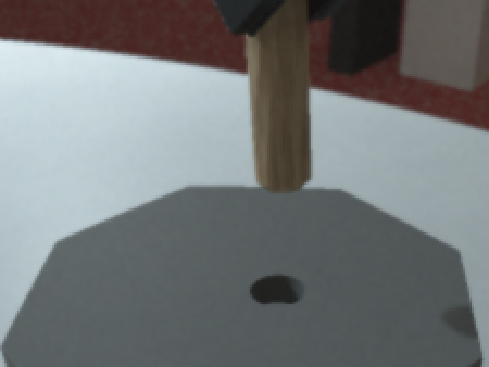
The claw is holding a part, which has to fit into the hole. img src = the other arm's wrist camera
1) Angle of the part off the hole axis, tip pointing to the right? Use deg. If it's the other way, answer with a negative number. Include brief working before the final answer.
Tip at (284,186)
30 mm back along its center line: (277,40)
If it were straight, that would be at (287,43)
The difference has a component of 10.0 px to the left
At about 5.49 px/mm, that's 10.0 / 5.49 = 1.8 mm
Its top leans asin(1.8 / 30) = 3° that way, so its tip points to the right
=> 3

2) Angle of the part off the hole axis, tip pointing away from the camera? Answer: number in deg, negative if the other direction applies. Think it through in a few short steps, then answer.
Tip at (284,186)
30 mm back along its center line: (277,40)
If it were straight, that would be at (287,43)
The difference has a component of 3.6 px further from the camera
At about 1.47 px/mm, that's 3.6 / 1.47 = 2.4 mm
Its top leans asin(2.4 / 30) = 5° that way, so its tip points nearer to the camera
=> -5
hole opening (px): (277,290)
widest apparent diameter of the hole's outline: 55 px
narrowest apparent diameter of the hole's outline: 31 px
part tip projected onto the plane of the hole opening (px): (283,294)
